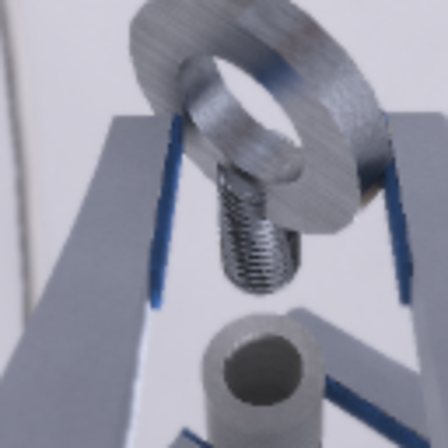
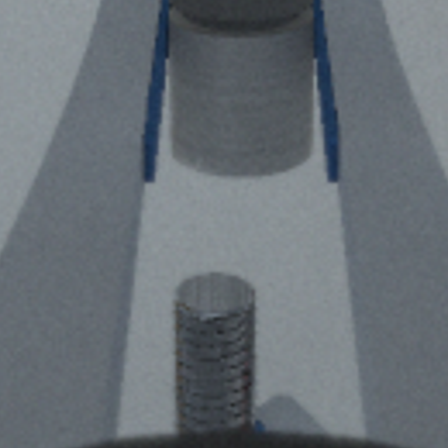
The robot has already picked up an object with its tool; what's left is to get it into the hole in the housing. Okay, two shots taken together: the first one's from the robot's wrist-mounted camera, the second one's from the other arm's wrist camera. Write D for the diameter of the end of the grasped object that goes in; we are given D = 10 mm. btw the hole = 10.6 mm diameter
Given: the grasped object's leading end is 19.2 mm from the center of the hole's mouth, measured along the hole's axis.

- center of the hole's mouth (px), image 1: [263, 368]
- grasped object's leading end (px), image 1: [260, 262]
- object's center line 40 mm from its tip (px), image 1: [256, 55]
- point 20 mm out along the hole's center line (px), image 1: [261, 287]
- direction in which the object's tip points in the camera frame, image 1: [-0.01, 0.71, 0.70]
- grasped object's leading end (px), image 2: [214, 291]
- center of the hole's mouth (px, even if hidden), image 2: [241, 147]
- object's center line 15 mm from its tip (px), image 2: [215, 407]
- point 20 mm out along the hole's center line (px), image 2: [241, 309]
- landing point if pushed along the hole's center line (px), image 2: [214, 137]
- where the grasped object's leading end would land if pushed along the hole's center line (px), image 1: [262, 340]
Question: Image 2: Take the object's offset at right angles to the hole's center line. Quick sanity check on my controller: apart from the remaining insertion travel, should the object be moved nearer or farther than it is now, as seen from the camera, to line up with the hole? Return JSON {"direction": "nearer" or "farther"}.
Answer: {"direction": "nearer"}
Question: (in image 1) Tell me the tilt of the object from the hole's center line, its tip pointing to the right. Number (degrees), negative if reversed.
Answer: 0.0
